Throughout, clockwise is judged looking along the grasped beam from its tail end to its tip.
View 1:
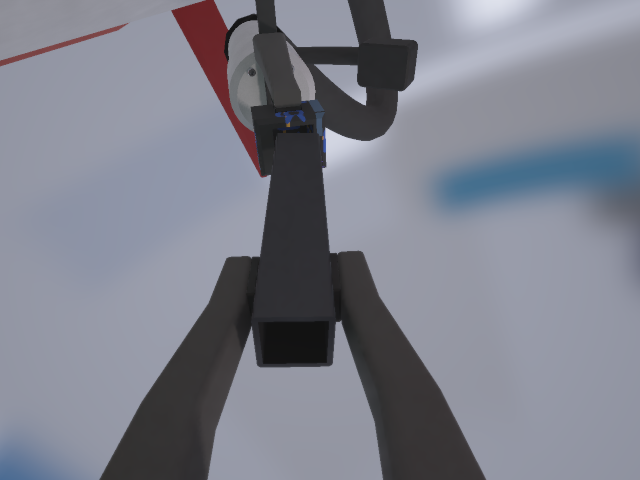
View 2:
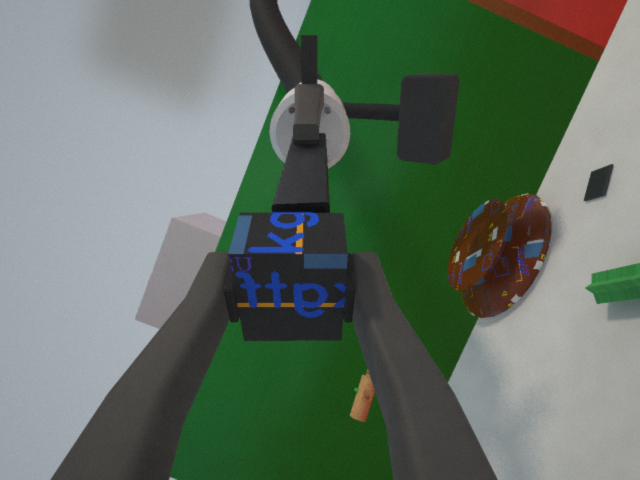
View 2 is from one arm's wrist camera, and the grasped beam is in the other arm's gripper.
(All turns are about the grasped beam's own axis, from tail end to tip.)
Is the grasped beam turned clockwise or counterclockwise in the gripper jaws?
clockwise

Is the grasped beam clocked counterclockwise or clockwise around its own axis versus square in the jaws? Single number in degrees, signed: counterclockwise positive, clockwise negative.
-3
